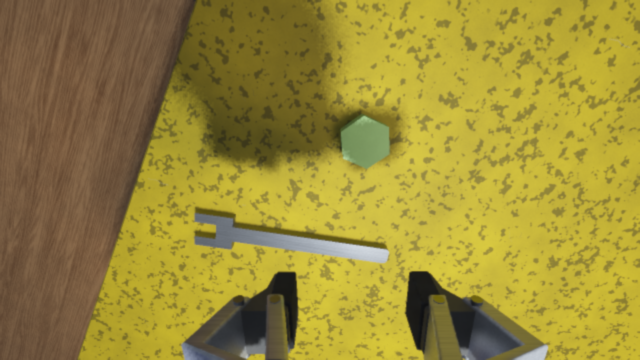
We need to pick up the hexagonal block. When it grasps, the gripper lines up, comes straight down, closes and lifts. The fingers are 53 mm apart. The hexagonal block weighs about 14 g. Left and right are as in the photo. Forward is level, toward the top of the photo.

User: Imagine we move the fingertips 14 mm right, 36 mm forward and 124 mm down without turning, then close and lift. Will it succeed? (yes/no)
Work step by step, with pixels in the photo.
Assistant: Open fingertips: [327, 155] and [391, 154]
Their height above the table: 4 mm
Way in: clear.
The fingers overlap it by 9 mm from their tips.
Width at the pads: 37 mm
Once gripped, the pads press on it head-on.
Weight: about 14 g
Center of mass: [364, 141], 11 mm horizontally from the middle of where it's gripped
The pads can hold that.
Answer: yes
